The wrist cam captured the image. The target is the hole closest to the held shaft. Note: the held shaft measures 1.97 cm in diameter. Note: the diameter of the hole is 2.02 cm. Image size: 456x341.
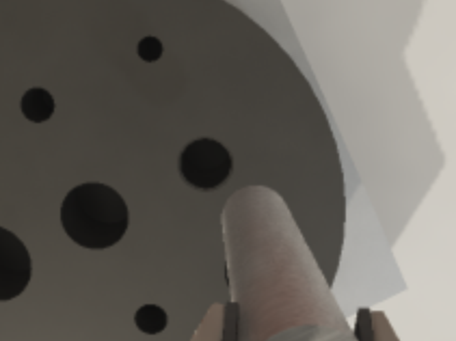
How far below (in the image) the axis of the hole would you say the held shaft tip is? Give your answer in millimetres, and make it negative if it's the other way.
1.0
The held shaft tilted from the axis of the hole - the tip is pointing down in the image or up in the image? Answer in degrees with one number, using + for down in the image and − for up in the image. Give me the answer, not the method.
2
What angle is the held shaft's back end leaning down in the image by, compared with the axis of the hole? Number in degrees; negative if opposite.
-2
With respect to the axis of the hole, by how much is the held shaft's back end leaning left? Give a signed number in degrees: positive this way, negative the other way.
-1
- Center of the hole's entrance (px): (205, 164)
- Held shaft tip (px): (255, 218)
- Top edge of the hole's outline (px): (205, 138)
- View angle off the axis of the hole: 12 degrees
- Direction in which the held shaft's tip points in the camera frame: [-0.10, -0.14, 0.98]
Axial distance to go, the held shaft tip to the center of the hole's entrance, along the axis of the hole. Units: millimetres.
Hard to tell when looking along the axis: probably 64 to 93 mm. A look from the side would settle it.
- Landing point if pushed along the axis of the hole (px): (245, 166)
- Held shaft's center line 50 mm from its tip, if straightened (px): (267, 280)
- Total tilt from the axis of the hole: 3 degrees
